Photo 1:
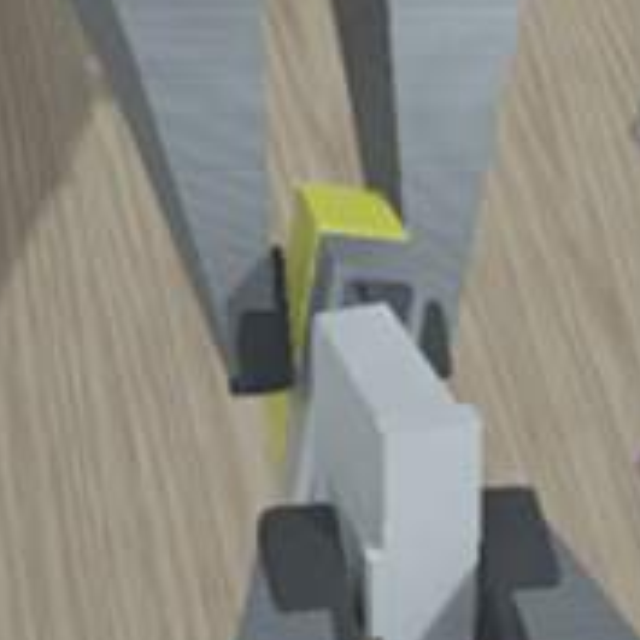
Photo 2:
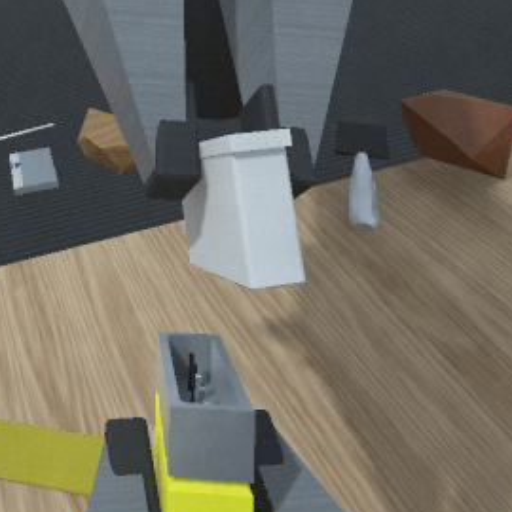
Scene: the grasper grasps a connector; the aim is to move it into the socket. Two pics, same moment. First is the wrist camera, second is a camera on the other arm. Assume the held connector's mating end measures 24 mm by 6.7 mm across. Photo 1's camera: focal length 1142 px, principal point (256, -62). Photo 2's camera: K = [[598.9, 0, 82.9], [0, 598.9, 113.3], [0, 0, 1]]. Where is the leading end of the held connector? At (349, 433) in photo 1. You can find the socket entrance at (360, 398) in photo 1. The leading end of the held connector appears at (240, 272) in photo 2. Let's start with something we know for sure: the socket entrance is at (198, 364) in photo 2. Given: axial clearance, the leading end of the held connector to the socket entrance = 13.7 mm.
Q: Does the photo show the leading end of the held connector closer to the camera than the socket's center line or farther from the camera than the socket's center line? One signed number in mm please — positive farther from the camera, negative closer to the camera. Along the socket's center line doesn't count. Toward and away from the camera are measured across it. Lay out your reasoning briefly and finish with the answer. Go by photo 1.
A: Photo 1: leading end at (349, 433), socket at (360, 398)
Photo 2: leading end at (240, 272), socket at (198, 364)
Let g be the gap along the axis, d the offset away from photo 1's camera, and s the offset to the right in photo 1
s ≈ -2.1 mm
In photo 1 it looks 2.2 mm out along the axis: 0.52 g + 0.85 d + 0.01 s = 2.2
In photo 2 it looks 11.7 mm out along the axis: 0.94 g + 0.28 d - 0.2 s = 11.7
Solving: g = 13.7 mm, d = -5.8 mm
Answer: -5.8
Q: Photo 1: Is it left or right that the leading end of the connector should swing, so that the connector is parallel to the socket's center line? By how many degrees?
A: right, 6 degrees
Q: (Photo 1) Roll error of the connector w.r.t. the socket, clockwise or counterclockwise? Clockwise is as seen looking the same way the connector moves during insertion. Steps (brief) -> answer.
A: Across its leading end, its midline runs from (312, 440) to (386, 426)
Matched to the socket, that would run from (312, 434) to (385, 433)
So it's rolled about 11° counterclockwise
Answer: counterclockwise
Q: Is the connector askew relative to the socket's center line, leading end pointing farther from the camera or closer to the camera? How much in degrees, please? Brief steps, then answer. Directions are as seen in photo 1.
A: If it were straight, the connector would be seen about 33° from end-on
It's seen about 41° from end-on
Its rear end leans 41 - 33 = 8° farther from the camera, so its leading end points closer to the camera
Answer: closer, 8 degrees
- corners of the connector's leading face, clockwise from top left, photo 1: (311, 313), (387, 300), (384, 545), (312, 561)
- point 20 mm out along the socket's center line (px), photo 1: (411, 528)
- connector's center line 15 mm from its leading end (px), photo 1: (417, 560)
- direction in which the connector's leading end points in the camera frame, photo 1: [-0.26, -0.21, 0.94]
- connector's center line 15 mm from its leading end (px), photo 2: (224, 159)
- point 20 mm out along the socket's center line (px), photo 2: (202, 218)
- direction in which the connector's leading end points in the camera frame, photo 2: [0.11, 0.99, -0.11]
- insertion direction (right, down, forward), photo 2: [-0.03, 1.00, -0.04]
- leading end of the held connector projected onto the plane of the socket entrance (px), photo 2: (237, 378)
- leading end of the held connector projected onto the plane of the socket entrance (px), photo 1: (321, 355)
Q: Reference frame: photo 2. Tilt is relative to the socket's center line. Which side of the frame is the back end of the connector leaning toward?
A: Left
